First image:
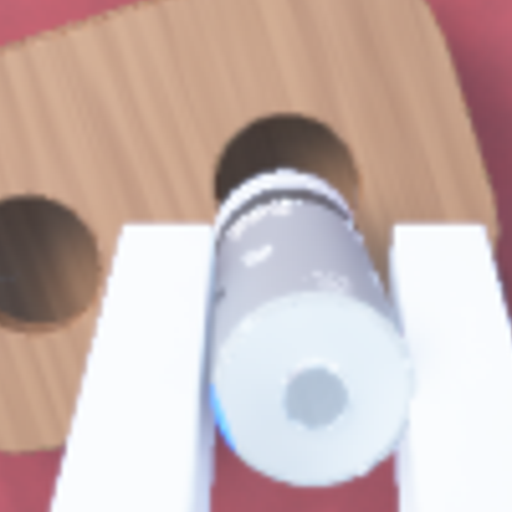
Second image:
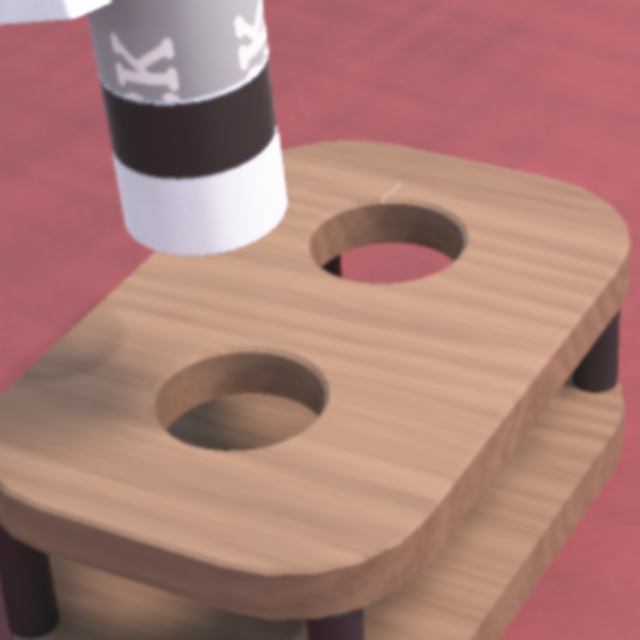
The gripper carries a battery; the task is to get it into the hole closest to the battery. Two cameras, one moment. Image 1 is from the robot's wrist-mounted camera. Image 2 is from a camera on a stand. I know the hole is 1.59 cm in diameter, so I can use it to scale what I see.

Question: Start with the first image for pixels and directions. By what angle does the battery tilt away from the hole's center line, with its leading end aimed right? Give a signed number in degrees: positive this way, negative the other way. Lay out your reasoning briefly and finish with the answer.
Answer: Leading end at [285, 242]
50 mm back along its center line: [315, 392]
If it were straight, that would be at [277, 390]
The difference has a component of 37.8 px right
At about 14.39 px/mm, that's 37.8 / 14.39 = 2.6 mm
Its tail end leans asin(2.6 / 50) = 3° that way, so its leading end points left
So: -3

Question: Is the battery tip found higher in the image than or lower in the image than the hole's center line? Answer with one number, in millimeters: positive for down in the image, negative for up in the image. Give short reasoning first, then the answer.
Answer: Leading end at [285, 242], hole at [286, 187]
Gap along the axis ≈ 18.9 mm
Pushed straight in, it lands at [286, 207]
Its miss has a component of 19.8 px down in the image
Scale that way ≈ 8.95 px/mm
Offset = 19.8 / 8.95 = 2.2 mm
So: 2.2
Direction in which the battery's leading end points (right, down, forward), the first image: [-0.05, -0.10, 0.99]
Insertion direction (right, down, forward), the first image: [0.00, -0.09, 1.00]
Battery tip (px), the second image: [206, 213]
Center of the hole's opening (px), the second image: [239, 396]
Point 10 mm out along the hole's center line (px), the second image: [230, 306]
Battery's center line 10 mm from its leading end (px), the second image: [191, 114]
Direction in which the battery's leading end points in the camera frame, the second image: [0.09, 0.77, 0.63]
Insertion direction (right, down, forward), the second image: [0.05, 0.79, 0.61]
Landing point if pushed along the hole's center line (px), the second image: [223, 387]
